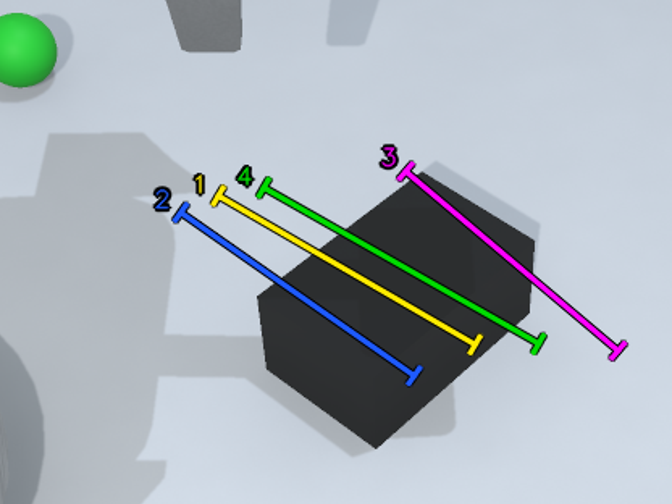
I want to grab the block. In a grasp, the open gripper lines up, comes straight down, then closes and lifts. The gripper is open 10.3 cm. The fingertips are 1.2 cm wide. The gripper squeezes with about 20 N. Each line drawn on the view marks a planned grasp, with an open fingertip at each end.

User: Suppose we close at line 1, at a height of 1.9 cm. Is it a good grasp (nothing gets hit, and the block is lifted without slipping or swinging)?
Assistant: Yes
